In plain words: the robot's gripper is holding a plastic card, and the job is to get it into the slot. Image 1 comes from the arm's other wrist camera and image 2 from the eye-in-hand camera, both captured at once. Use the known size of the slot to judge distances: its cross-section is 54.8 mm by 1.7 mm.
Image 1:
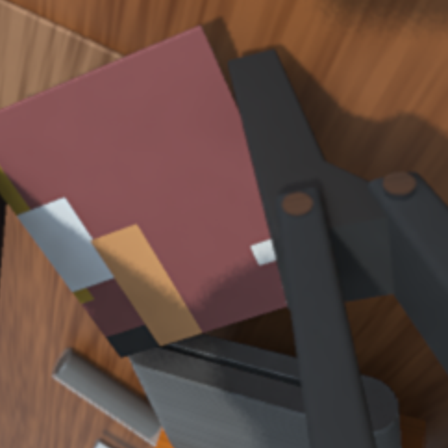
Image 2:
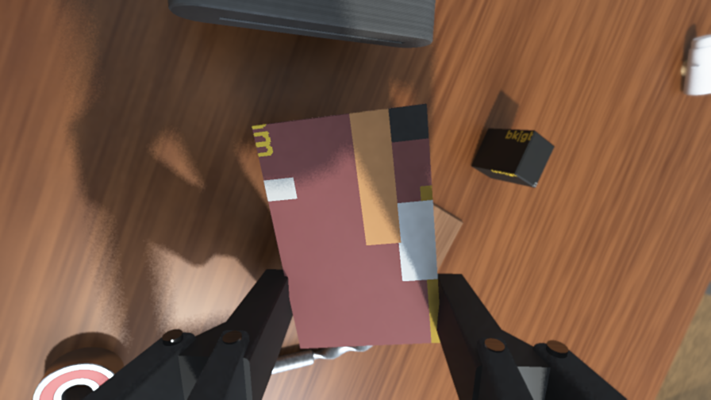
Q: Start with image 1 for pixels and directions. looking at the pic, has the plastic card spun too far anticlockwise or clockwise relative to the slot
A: anticlockwise

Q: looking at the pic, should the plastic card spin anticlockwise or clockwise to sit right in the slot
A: clockwise

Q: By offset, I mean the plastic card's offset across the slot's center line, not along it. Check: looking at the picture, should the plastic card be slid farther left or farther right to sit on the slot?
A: Farther right

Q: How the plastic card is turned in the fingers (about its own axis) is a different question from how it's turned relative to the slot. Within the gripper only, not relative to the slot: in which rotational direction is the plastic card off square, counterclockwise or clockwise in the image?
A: Counterclockwise

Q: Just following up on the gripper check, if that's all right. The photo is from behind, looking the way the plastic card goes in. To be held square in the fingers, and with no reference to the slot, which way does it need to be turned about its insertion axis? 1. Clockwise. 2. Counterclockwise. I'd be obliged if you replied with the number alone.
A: 1

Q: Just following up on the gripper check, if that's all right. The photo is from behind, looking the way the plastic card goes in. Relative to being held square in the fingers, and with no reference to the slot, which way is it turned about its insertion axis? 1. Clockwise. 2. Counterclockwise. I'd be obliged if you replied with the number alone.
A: 2

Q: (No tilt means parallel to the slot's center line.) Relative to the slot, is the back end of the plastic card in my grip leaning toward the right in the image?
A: No

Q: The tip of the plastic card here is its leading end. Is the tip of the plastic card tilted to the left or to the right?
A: The tip is tilted to the right.

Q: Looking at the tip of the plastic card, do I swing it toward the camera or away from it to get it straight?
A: Away

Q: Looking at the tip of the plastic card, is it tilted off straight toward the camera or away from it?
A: Toward
